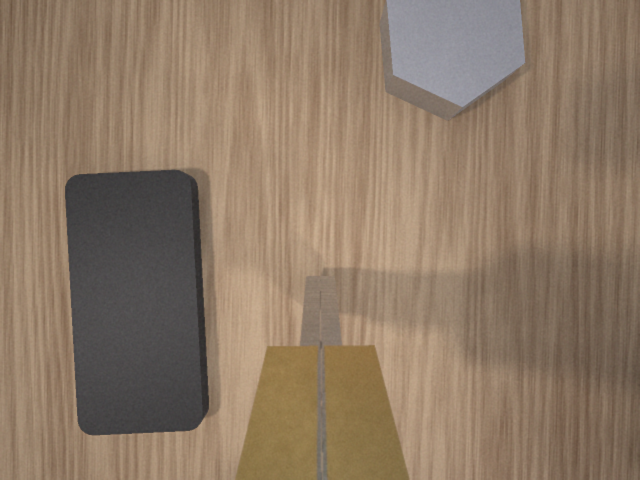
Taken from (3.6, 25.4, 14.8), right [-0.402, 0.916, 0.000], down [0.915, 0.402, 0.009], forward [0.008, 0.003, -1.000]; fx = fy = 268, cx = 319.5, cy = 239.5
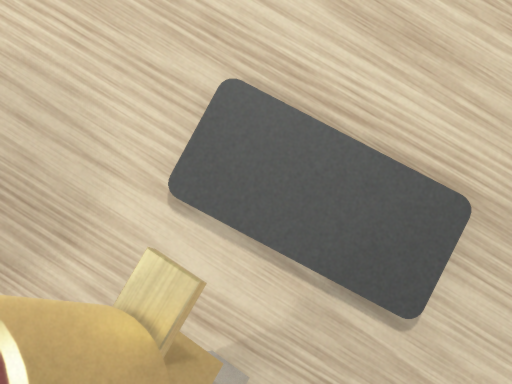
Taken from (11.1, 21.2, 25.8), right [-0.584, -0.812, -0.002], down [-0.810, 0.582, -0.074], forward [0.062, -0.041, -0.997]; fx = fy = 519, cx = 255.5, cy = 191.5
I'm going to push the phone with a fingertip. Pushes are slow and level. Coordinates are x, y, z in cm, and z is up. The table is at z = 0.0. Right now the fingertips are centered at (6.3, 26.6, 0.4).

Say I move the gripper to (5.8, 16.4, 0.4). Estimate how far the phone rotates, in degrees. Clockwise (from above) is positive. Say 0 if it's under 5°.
-23

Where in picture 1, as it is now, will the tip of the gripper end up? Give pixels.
(151, 207)

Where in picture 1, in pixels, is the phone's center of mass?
(139, 301)
